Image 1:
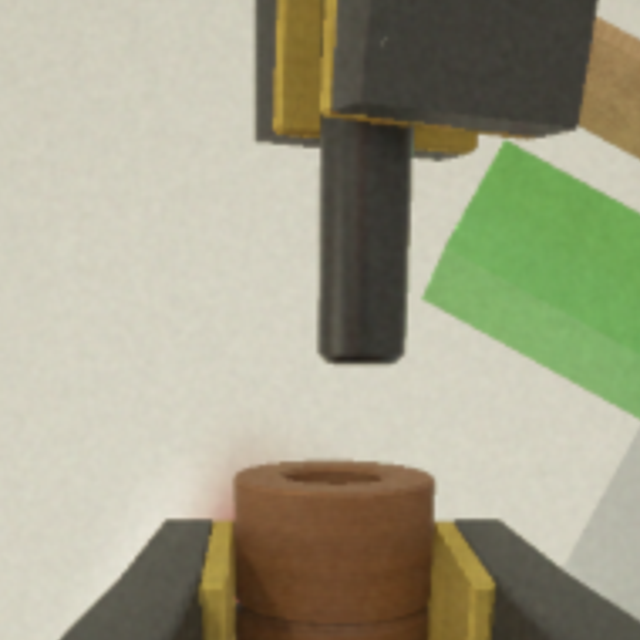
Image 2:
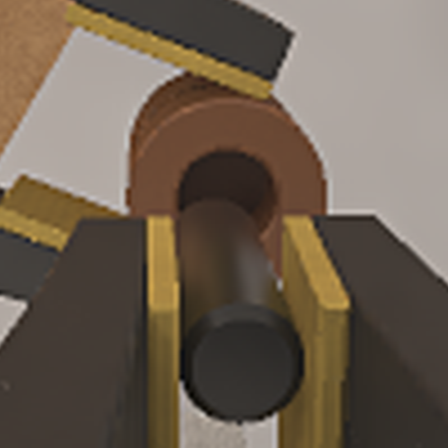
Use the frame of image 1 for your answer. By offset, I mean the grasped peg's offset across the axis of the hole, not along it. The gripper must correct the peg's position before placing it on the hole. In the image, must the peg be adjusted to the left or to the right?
To the left
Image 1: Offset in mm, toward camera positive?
1.0 mm
